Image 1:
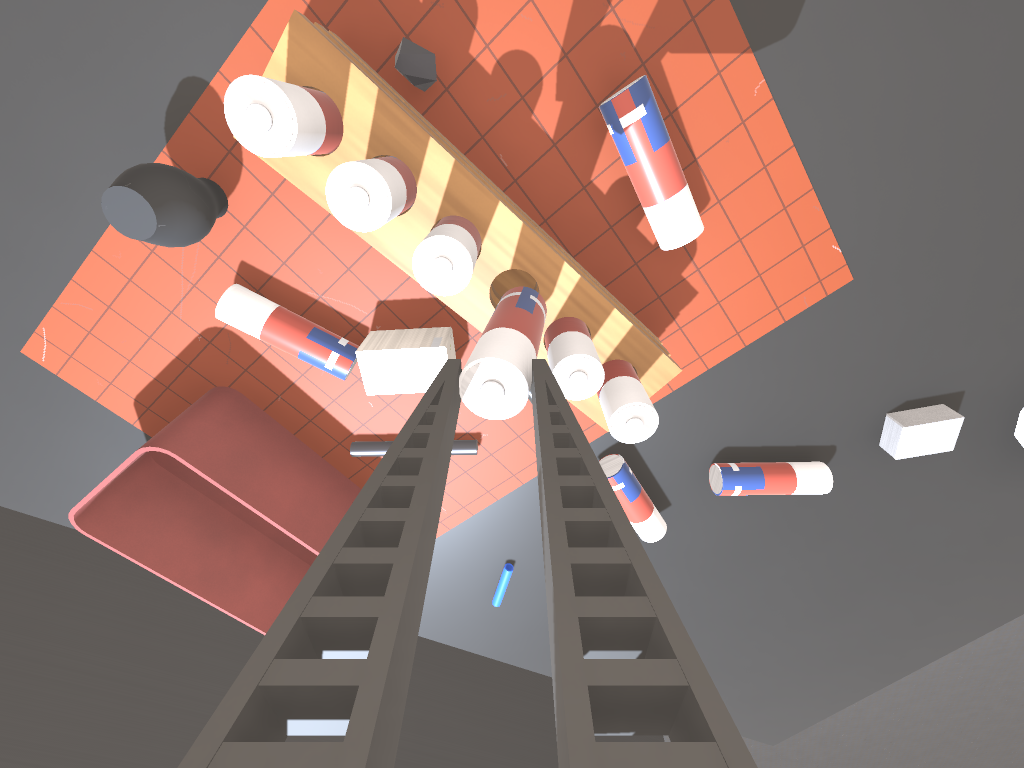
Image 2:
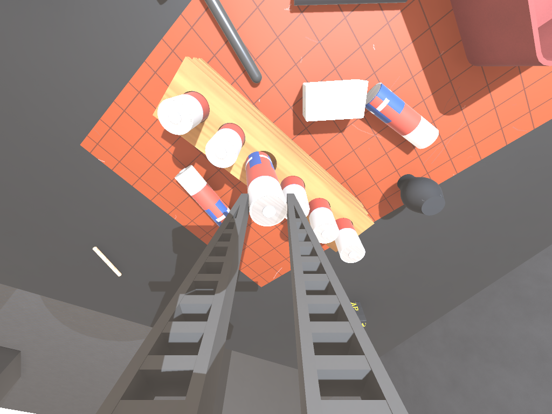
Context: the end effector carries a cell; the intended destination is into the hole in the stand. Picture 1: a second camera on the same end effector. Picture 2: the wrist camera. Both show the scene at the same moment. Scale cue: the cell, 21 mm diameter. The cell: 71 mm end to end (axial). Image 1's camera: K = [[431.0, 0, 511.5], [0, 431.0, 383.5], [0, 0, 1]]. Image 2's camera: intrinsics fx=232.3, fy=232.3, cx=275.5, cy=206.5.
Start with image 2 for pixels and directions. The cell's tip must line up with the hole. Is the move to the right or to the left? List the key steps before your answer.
Tip at (258, 164), hole at (263, 163)
Gap along the axis ≈ 10.4 mm
Pushed straight in, it lands at (259, 159)
Its miss has a component of 4.9 px to the left
Scale that way ≈ 1.2 px/mm
Offset = 4.9 / 1.2 = 4.1 mm
So: Right

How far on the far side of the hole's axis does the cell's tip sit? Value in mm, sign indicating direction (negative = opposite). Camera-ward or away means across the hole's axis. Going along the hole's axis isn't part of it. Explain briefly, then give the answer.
Image 2: tip at (258, 164), hole at (263, 163)
Image 1: tip at (522, 310), hole at (514, 294)
Let g be the gap along the axis, d the offset away from image 2's camera, and s the offset to the right in image 2
s ≈ -4.1 mm
In image 2 it looks 0.7 mm out along the axis: 0.35 g + 0.93 d + 0.03 s = 0.7
In image 1 it looks 6.8 mm out along the axis: 0.31 g - 0.93 d - 0.18 s = 6.8
Solving: g = 10.4 mm, d = -3.0 mm
So: -3.0

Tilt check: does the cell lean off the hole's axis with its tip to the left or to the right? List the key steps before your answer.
Tip at (258, 164)
50 mm back along its center line: (265, 193)
If it were straight, that would be at (253, 193)
The difference has a component of 11.8 px to the right
At about 1.64 px/mm, that's 11.8 / 1.64 = 7.2 mm
Its back end leans asin(7.2 / 50) = 8° that way, so its tip points to the left
So: Left
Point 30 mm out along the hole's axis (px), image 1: (514, 318)
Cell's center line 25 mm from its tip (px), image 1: (514, 332)
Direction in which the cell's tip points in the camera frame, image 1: [0.14, -0.48, 0.86]
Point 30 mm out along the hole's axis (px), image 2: (261, 178)
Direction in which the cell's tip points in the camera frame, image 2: [-0.14, -0.52, 0.84]
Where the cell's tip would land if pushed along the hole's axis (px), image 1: (522, 302)
